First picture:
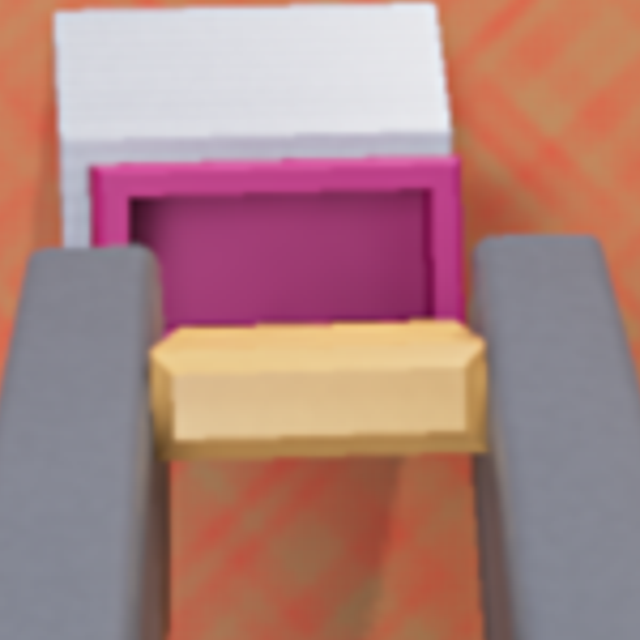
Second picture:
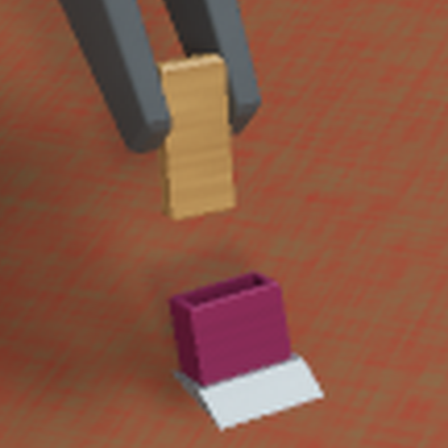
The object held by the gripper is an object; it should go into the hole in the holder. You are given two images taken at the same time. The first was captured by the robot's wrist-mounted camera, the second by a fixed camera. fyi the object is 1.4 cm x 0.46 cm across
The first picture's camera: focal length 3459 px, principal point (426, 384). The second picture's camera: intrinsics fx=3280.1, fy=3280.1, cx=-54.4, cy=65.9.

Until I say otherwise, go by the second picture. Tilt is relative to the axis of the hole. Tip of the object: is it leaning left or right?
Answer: Left.
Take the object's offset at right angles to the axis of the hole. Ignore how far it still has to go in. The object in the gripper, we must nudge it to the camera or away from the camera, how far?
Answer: To the camera, 5 mm.
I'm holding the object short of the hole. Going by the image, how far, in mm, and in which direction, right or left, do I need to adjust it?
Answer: 2 mm, right
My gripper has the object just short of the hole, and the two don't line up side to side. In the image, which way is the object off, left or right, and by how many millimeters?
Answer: Left, 2 mm
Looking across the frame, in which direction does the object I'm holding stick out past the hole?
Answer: To the left.
